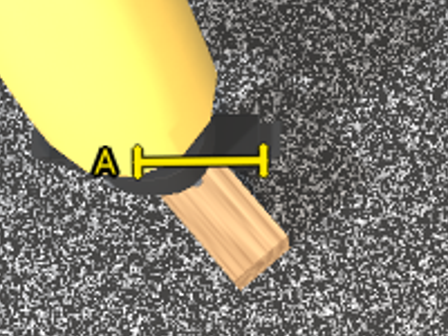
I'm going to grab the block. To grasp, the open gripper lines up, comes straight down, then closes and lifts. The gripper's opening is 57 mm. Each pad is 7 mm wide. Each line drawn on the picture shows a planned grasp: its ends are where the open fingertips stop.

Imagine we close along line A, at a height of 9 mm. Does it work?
No.
